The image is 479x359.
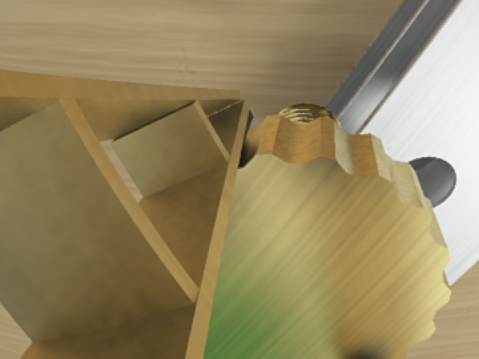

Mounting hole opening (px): [422, 185]
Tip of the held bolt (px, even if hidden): [306, 136]
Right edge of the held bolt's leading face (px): [340, 129]
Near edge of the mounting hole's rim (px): [418, 157]
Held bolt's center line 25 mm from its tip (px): [302, 180]
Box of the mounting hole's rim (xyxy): [388, 156, 456, 211]
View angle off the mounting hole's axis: 40 degrees
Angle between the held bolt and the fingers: 0 degrees
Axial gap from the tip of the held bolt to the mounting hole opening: 2.6 mm
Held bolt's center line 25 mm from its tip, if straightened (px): [308, 197]
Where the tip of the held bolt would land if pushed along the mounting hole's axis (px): [305, 131]
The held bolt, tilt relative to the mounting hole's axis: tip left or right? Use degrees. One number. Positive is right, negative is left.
1
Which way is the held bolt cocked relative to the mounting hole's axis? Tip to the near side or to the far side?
Far side
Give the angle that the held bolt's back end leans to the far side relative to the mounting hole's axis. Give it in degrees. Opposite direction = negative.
-10
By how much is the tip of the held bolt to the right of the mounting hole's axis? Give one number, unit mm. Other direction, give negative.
-28.4
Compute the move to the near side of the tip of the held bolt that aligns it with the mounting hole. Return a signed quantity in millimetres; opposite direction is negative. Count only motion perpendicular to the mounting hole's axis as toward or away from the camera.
-26.6
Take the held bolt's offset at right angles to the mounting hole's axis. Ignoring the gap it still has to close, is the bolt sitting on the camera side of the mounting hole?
Yes
